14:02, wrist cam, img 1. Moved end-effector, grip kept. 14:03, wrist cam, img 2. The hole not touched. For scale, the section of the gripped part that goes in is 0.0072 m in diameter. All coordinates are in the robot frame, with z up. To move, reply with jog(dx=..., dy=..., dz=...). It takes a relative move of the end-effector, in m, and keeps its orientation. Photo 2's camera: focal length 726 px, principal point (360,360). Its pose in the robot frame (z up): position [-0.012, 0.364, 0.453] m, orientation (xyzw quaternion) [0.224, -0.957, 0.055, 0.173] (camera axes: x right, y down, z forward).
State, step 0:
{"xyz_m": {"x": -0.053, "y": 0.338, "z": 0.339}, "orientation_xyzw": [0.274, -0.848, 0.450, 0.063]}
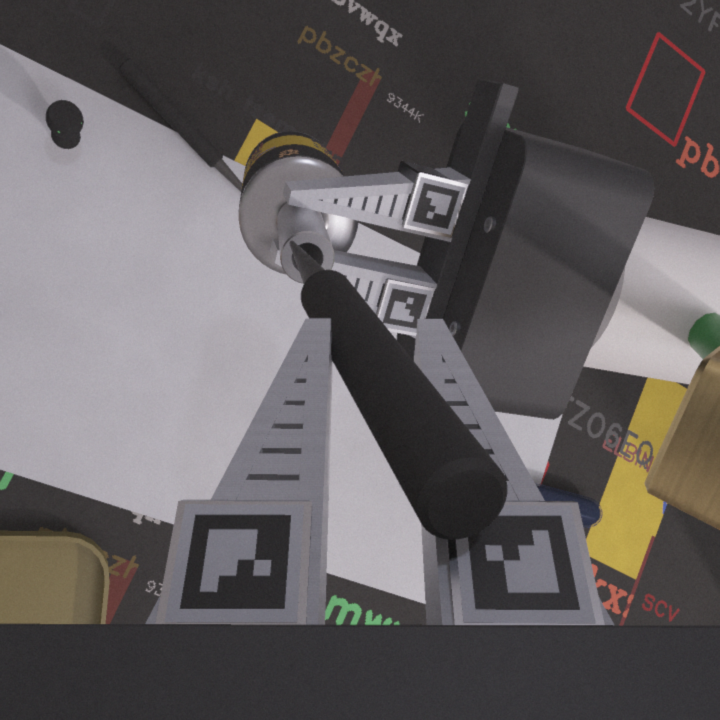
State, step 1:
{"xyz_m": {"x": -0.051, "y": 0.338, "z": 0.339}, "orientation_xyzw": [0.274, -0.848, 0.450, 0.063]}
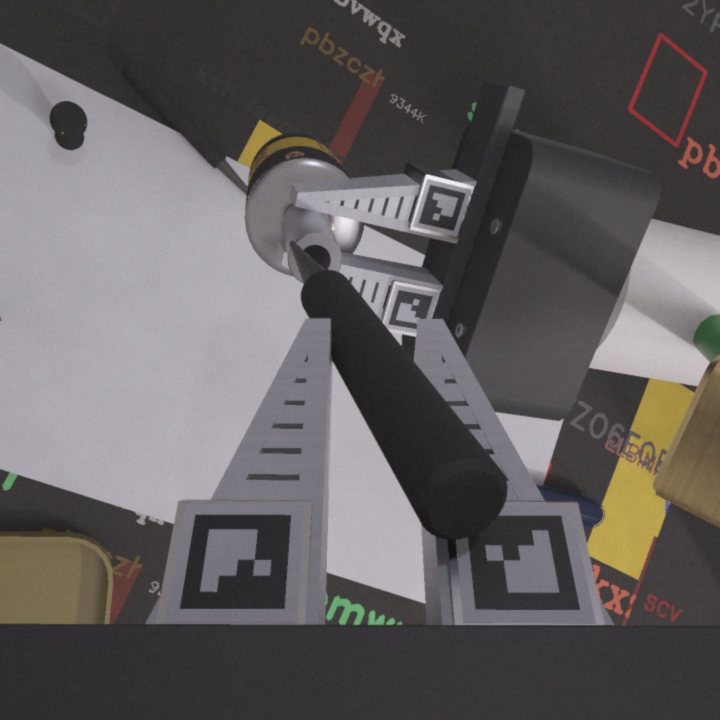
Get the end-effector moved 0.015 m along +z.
jog(dx=0.000, dy=0.000, dz=0.015)
